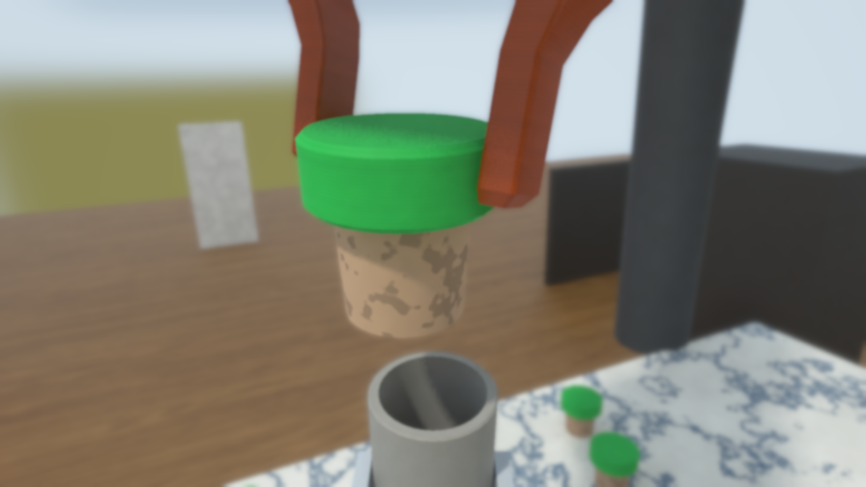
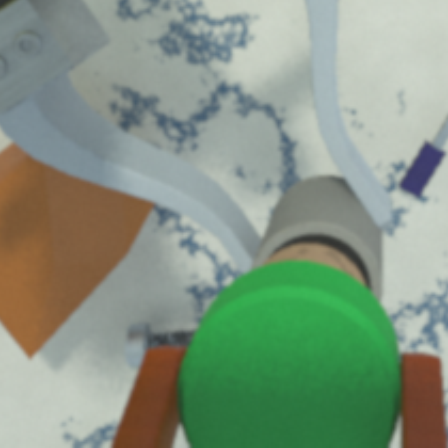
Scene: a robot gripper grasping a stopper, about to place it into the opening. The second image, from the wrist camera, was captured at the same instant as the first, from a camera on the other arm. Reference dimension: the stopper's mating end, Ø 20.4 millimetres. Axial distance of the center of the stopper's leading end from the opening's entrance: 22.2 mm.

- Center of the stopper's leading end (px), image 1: (405,304)
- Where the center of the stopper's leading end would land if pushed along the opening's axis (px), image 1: (408,410)
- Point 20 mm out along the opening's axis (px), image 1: (432,298)
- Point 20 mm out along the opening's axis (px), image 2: (305,341)
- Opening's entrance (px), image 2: (315,289)
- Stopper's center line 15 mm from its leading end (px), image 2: (298,350)

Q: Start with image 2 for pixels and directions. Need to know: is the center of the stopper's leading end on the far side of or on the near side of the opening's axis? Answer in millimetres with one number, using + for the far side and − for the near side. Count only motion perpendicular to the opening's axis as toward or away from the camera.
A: -7
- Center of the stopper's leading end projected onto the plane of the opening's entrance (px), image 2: (318,250)
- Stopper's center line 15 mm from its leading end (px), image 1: (402,217)
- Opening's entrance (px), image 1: (432,389)

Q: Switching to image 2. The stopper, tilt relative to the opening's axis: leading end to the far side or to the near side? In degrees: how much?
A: 0 degrees
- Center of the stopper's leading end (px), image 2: (308,303)
